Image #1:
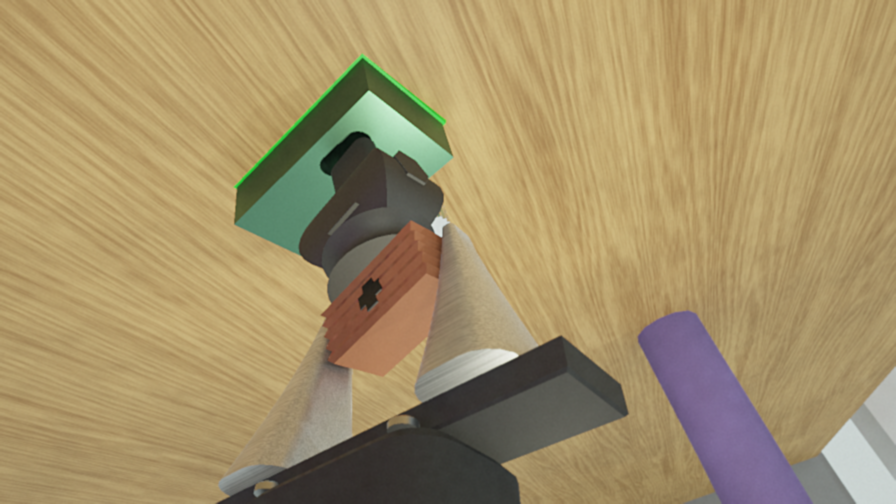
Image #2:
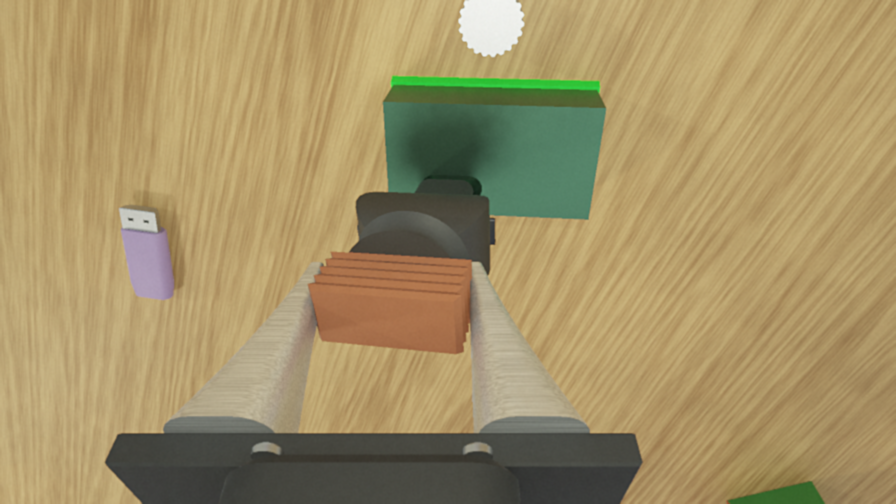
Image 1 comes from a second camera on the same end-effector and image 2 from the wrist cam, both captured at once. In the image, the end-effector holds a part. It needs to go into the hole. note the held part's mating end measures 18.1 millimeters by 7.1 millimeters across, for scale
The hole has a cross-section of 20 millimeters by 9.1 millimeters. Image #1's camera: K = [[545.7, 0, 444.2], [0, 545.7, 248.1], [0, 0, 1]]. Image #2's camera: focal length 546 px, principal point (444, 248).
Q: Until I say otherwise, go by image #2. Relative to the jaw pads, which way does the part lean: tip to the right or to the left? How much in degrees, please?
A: 12° right
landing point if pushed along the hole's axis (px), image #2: (446, 184)
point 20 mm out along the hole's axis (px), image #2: (446, 217)
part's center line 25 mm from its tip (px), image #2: (428, 227)
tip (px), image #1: (352, 159)
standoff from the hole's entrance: 3.2 mm
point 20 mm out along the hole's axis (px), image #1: (351, 197)
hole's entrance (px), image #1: (345, 154)
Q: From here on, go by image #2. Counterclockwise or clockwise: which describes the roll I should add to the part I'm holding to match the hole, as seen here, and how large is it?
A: Clockwise, 3°.
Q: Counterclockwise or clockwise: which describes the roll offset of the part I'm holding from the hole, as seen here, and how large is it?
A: Counterclockwise, 3°.
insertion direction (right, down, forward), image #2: [0.09, -0.53, 0.84]
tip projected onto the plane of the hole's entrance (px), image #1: (351, 153)
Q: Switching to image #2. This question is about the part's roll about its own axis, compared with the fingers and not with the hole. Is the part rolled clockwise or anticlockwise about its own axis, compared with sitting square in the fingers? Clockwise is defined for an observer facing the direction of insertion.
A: anticlockwise
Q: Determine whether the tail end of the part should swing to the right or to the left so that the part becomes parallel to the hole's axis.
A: right
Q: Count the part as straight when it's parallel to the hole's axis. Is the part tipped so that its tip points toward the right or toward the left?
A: Its tip points toward the right.
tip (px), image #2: (446, 189)
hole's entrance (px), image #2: (451, 188)
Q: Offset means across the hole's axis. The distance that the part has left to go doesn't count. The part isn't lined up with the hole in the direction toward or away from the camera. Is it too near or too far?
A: Too near
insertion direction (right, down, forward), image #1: [-0.20, -0.73, 0.65]
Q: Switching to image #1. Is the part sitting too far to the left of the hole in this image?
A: No
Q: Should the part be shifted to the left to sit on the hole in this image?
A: Yes
